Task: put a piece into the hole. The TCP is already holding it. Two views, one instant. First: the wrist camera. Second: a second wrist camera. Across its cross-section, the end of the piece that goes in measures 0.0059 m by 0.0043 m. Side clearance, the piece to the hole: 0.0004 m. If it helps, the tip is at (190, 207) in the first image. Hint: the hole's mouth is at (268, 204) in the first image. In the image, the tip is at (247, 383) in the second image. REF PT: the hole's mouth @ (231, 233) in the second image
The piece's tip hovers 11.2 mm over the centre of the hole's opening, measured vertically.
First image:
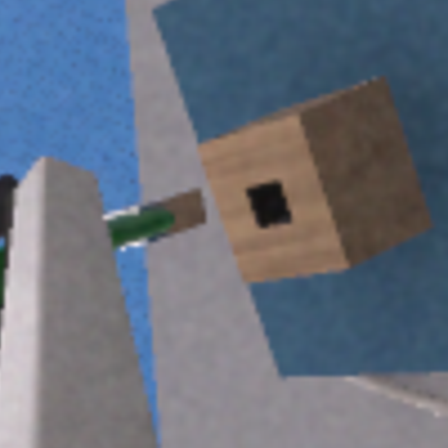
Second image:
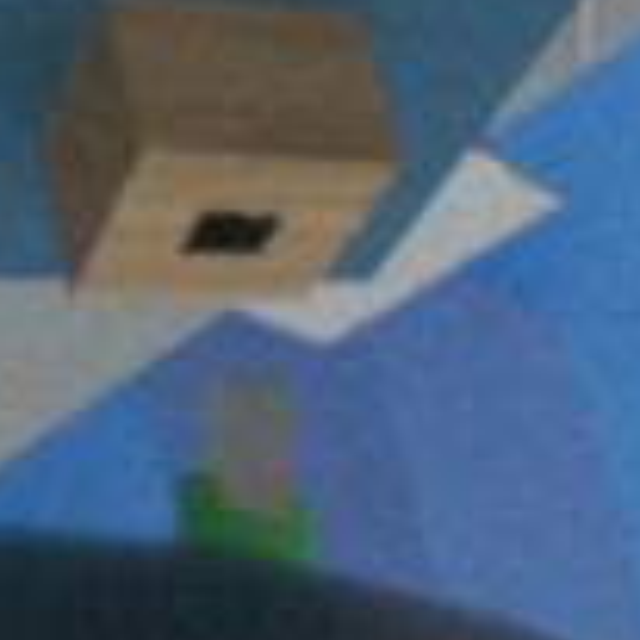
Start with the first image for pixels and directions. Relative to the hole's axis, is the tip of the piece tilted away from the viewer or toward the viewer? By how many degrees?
14° away
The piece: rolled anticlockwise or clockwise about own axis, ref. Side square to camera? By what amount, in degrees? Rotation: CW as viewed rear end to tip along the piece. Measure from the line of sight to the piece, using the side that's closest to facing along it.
Unclear from this view: somewhere between 12° clockwise and 24° anticlockwise. I'd look again from closer, or from another side.
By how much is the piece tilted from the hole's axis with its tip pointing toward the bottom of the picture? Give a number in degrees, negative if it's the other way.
4
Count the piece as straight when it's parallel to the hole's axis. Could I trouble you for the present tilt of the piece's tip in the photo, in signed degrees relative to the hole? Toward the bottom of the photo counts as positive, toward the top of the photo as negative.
+4°
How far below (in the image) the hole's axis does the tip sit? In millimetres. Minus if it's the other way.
-3.8
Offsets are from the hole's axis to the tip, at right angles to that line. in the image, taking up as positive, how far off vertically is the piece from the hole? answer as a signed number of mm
+3.8 mm
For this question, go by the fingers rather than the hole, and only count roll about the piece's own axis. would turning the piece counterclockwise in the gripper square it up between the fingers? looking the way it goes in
yes
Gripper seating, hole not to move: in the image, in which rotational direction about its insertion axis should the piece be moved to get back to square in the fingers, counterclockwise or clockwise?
Counterclockwise
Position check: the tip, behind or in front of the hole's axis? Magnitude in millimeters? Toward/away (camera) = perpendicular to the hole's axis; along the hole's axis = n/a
0.4 mm in front
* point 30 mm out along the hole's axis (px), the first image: (78, 293)
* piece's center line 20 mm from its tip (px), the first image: (77, 245)
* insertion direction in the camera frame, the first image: [0.83, -0.42, 0.37]
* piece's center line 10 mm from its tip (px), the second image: (245, 500)
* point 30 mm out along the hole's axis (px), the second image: (324, 580)
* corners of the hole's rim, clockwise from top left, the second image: (203, 213), (282, 216), (259, 252), (181, 251)
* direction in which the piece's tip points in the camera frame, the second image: [0.00, -0.95, 0.32]
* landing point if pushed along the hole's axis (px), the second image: (215, 261)
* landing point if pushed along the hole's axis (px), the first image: (258, 176)
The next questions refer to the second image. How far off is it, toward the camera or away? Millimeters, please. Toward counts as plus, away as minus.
-3.4 mm
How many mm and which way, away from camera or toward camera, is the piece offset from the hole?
3.4 mm away from the camera.
